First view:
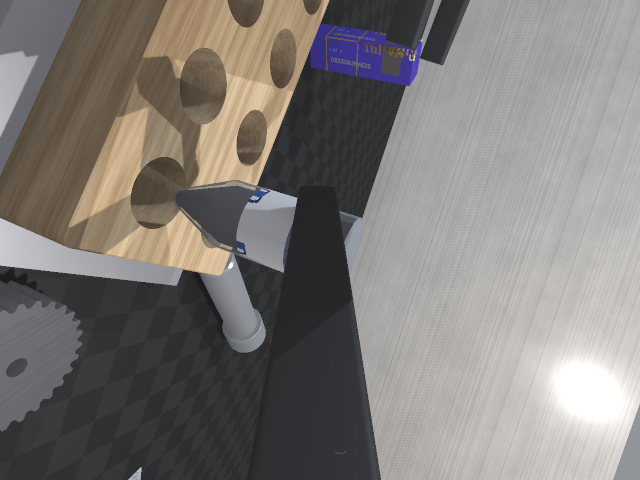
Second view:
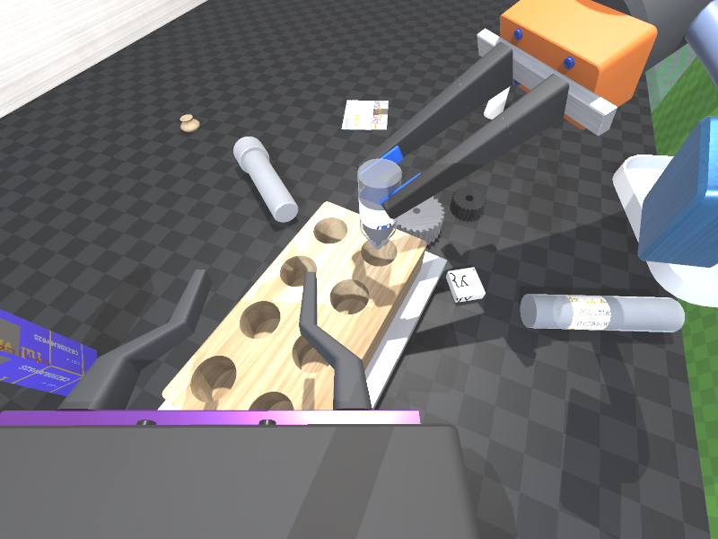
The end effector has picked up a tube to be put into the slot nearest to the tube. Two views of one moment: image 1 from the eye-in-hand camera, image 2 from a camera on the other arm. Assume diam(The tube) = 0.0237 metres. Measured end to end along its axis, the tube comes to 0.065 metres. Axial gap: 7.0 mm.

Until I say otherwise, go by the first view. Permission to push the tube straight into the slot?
Yes. It's lined up and straight, so guide it straight in.
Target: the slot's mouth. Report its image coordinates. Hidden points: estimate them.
(160, 193)
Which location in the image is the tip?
(178, 196)
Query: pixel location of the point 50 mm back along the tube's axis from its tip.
(305, 240)
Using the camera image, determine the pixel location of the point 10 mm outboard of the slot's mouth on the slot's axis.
(183, 201)
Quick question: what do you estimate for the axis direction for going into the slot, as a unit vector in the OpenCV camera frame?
[-0.91, -0.31, 0.29]
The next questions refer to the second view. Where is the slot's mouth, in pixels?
(378, 251)
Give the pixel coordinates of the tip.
(377, 246)
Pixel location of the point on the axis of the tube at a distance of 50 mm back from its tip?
(379, 193)
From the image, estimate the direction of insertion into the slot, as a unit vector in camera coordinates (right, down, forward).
[0.04, 0.54, 0.84]
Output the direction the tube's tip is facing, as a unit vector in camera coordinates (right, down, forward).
[0.04, 0.54, 0.84]
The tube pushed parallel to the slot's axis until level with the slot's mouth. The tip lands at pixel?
(377, 251)
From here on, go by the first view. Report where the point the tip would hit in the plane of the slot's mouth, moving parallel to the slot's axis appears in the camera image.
(163, 191)
